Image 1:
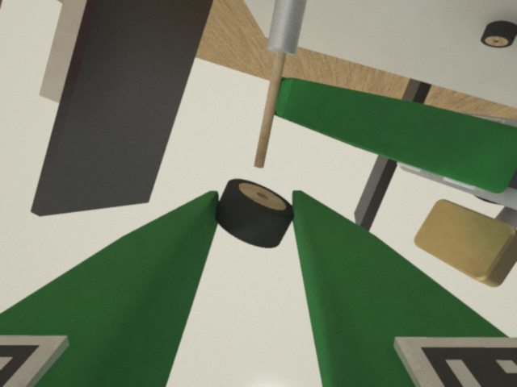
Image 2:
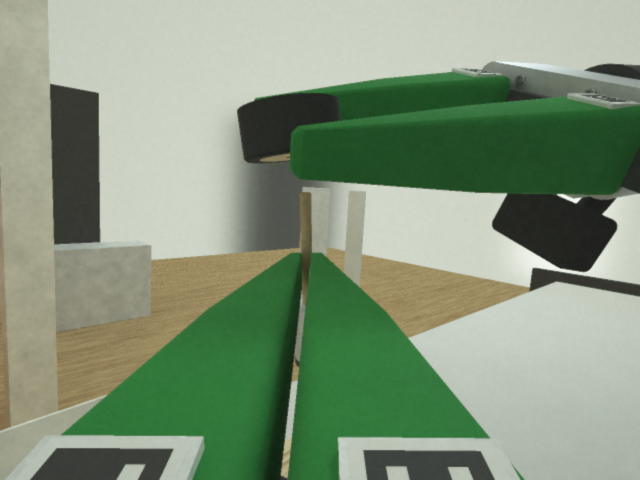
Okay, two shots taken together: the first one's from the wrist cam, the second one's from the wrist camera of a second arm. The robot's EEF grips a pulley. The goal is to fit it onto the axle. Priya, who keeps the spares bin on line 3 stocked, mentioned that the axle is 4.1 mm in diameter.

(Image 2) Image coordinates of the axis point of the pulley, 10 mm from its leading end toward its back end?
[290, 125]
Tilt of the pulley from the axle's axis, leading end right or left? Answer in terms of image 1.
right
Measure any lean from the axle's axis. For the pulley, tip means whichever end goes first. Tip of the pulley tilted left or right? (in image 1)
Right
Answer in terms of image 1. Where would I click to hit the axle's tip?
[258, 166]
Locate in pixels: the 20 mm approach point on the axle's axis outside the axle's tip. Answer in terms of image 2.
[304, 134]
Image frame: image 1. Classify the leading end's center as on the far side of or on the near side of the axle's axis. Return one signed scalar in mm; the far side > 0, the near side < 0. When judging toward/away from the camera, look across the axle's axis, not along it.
5.7
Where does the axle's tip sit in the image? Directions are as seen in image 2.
[305, 193]
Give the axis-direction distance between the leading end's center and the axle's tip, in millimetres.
13.6
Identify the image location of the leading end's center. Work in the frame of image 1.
[262, 195]
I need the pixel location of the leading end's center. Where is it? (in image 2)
[294, 156]
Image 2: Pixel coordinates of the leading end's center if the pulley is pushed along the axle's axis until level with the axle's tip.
[295, 197]
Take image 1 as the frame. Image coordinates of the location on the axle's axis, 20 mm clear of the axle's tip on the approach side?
[249, 212]
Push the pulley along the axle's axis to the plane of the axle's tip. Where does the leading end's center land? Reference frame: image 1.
[268, 165]
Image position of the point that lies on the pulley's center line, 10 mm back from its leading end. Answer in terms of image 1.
[253, 215]
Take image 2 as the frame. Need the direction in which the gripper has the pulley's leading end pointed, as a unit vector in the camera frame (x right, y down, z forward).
[0.12, 0.99, 0.12]
